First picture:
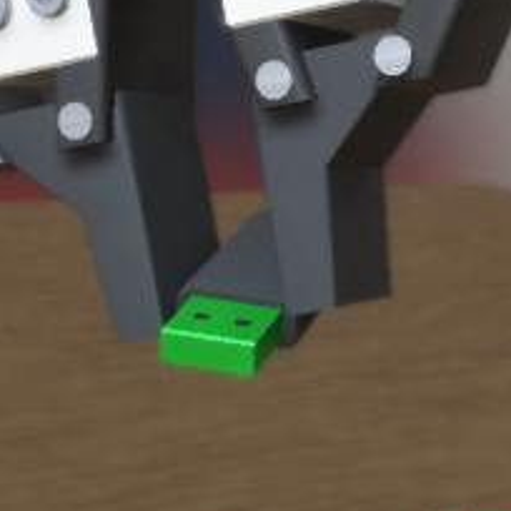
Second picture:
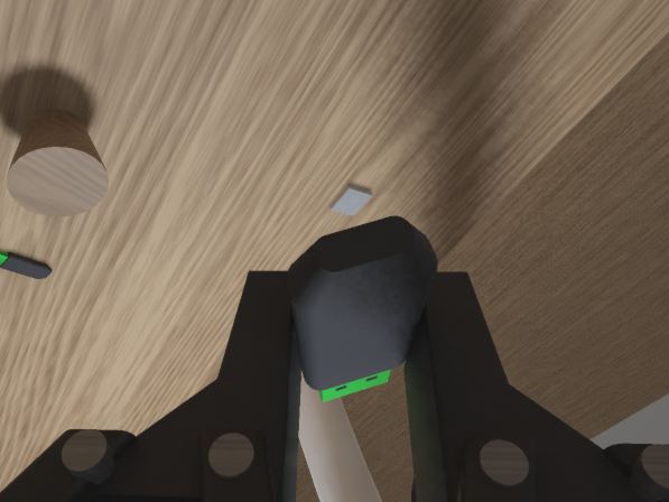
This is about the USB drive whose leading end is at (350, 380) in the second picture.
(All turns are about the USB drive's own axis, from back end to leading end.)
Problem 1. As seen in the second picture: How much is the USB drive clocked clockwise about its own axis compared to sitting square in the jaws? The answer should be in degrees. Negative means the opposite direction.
-18.6

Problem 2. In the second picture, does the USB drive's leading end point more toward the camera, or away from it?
away
